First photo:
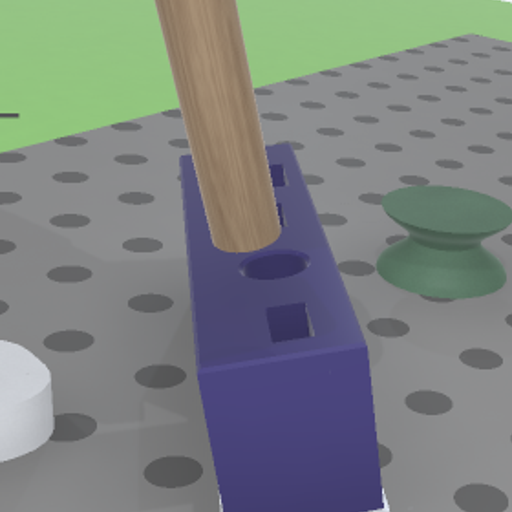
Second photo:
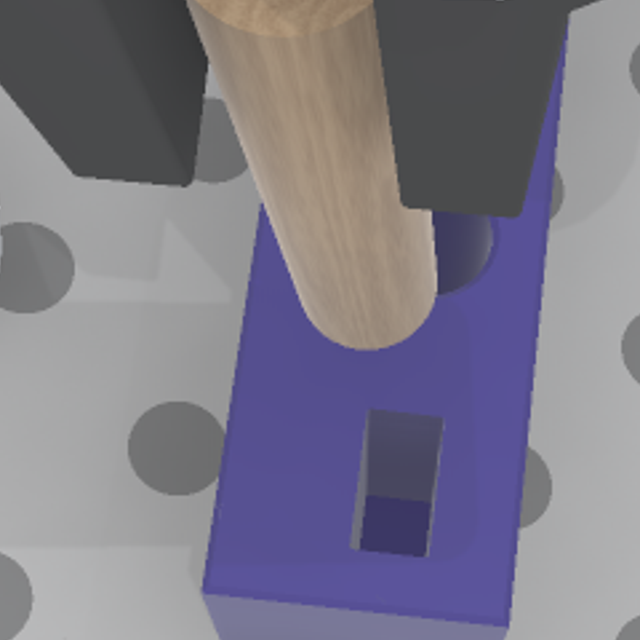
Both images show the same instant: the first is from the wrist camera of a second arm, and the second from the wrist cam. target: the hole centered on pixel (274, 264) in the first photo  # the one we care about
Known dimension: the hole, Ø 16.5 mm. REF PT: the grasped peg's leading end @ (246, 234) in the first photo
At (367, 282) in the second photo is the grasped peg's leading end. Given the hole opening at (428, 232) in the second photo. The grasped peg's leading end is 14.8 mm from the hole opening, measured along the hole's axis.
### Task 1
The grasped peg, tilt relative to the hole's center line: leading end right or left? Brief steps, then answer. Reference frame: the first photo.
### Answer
Leading end at (246, 234)
50 mm back along its center line: (202, 30)
If it were straight, that would be at (213, 21)
The difference has a component of 12.4 px left
At about 4.82 px/mm, that's 12.4 / 4.82 = 2.6 mm
Its rear end leans asin(2.6 / 50) = 3° that way, so its leading end points right
=> Right
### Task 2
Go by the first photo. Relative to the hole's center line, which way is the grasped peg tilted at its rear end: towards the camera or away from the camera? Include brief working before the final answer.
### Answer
If it were straight, the grasped peg would be seen about 68° from end-on
It's seen about 61° from end-on
Its rear end leans 68 - 61 = 7° towards the camera, so its leading end points away from the camera
=> Towards
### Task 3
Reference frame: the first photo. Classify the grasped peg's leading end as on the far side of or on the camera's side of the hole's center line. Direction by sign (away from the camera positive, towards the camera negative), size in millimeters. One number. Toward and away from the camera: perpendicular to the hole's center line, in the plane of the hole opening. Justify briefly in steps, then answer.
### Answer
The first photo: leading end at (246, 234), hole at (274, 264)
The second photo: leading end at (367, 282), hole at (428, 232)
Let g be the gap along the axis, d the offset away from the first photo's camera, and s the offset to the right in the first photo
s ≈ -5.6 mm
In the first photo it looks 7.7 mm out along the axis: 0.91 g + 0.41 d = 7.7
In the second photo it looks -6.4 mm out along the axis: 0.41 g + 0.91 d - 0.05 s = -6.4
Solving: g = 14.8 mm, d = -14.0 mm
=> -14.0
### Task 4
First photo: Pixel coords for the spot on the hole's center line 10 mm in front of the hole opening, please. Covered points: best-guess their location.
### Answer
(269, 228)
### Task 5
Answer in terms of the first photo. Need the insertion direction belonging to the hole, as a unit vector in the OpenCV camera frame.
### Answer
[0.02, 0.88, 0.48]
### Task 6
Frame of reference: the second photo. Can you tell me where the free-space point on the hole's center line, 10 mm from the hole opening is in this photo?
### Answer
(431, 198)
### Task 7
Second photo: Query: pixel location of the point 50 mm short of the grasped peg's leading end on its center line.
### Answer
(331, 124)
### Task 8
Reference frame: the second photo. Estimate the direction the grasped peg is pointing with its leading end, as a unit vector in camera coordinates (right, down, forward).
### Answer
[-0.03, 0.18, 0.98]
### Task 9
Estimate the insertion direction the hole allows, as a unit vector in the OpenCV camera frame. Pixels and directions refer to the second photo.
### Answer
[-0.10, 0.29, 0.95]
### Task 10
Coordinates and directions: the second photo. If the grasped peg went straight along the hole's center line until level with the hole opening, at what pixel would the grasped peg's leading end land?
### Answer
(367, 327)
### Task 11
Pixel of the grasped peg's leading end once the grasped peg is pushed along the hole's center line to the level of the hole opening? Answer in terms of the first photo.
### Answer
(255, 290)
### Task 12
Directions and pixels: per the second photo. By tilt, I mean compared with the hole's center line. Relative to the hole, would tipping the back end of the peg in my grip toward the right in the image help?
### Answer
Yes
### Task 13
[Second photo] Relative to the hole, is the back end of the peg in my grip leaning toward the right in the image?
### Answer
No
